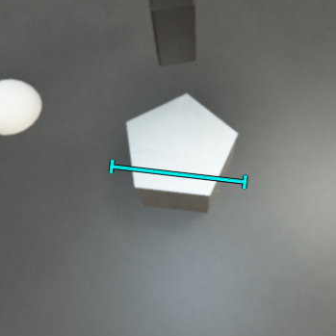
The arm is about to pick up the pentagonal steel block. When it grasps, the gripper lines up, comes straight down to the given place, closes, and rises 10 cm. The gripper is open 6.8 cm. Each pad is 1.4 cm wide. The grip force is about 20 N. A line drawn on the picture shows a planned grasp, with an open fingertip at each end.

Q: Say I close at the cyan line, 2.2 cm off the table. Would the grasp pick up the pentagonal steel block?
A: Yes
